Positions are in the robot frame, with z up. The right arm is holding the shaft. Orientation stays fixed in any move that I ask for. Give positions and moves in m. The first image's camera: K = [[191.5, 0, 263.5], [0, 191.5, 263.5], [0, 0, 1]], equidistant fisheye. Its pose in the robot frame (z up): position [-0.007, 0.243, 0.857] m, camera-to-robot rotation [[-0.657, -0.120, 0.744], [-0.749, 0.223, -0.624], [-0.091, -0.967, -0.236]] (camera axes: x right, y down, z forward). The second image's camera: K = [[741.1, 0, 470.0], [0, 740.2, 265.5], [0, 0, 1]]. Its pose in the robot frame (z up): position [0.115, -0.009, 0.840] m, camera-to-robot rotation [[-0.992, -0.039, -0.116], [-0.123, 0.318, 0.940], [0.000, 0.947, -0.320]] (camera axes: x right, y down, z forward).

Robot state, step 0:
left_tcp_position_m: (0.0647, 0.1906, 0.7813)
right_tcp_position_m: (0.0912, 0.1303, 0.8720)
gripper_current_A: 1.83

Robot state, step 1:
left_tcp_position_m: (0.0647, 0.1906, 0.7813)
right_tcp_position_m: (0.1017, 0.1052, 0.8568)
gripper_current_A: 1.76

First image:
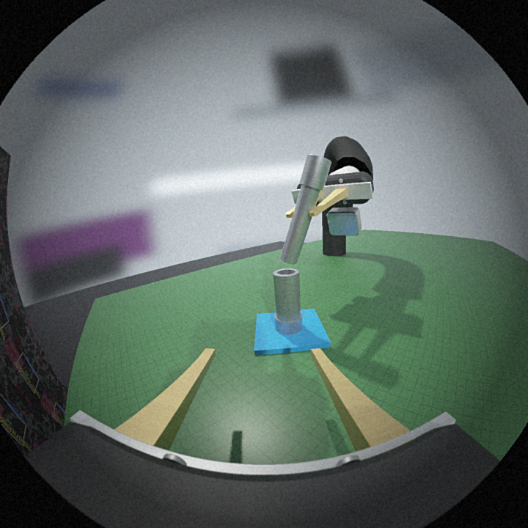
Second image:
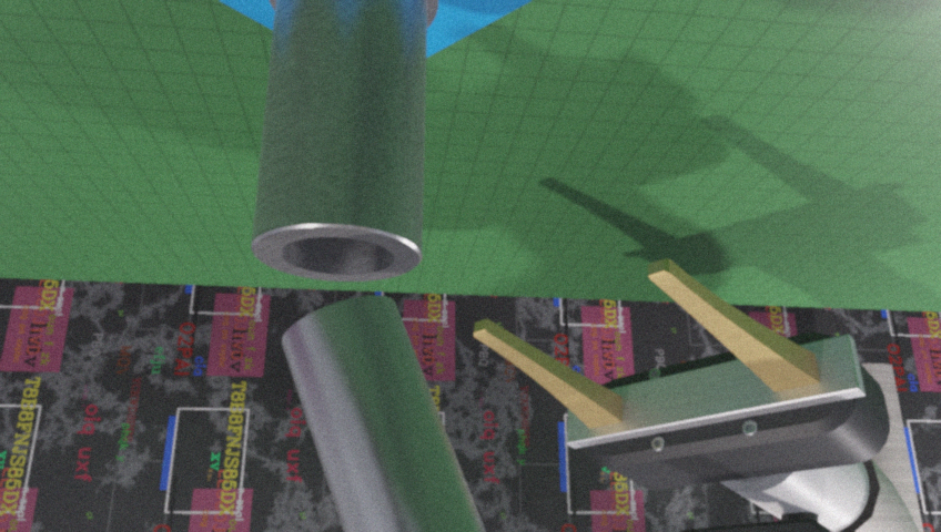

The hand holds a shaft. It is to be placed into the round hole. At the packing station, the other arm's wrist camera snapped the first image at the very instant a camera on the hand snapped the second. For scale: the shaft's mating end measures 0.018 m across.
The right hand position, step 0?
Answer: (0.0912, 0.1303, 0.8720)
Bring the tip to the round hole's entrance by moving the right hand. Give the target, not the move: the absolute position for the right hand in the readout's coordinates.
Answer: (0.1028, 0.1088, 0.8447)
